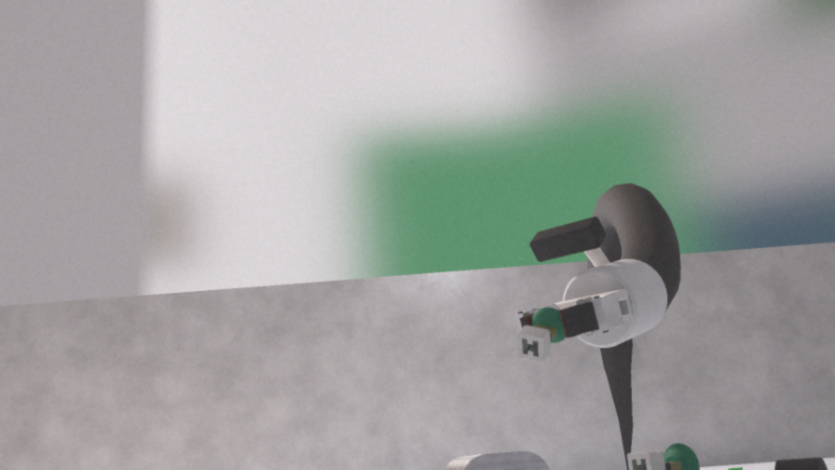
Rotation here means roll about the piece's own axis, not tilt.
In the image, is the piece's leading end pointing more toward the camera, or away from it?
toward
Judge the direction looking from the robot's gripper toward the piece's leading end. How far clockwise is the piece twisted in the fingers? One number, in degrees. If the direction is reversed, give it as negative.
-22
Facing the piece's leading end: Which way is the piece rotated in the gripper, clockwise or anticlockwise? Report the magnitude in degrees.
22 degrees clockwise
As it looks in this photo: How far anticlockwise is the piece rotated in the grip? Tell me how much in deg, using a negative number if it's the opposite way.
-22
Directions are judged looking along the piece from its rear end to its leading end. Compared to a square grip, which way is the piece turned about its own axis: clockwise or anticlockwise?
anticlockwise
